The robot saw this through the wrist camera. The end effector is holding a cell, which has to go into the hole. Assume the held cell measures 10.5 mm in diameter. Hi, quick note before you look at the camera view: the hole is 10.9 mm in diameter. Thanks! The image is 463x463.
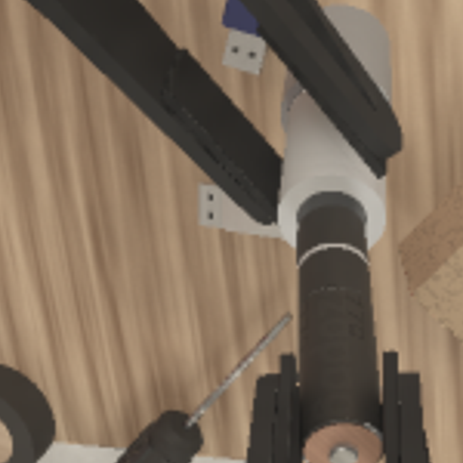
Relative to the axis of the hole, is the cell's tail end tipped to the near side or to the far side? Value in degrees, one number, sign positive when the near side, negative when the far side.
+2
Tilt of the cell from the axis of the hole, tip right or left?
left
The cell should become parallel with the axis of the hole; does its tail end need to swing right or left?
left
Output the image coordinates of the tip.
[331, 231]
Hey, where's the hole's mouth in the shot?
[331, 218]
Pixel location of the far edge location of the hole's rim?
[330, 245]
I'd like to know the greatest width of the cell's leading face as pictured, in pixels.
66
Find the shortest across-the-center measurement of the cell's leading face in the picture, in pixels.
52
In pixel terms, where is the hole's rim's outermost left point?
[296, 217]
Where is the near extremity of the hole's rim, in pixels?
[332, 190]
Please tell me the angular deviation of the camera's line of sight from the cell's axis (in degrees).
37
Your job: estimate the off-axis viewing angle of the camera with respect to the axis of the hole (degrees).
38
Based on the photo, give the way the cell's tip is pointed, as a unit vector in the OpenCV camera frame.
[-0.08, -0.71, 0.69]
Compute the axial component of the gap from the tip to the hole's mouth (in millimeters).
3.1
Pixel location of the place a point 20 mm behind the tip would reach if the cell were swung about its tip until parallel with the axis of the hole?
[327, 322]
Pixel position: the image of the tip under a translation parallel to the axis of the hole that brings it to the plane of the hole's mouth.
[331, 219]
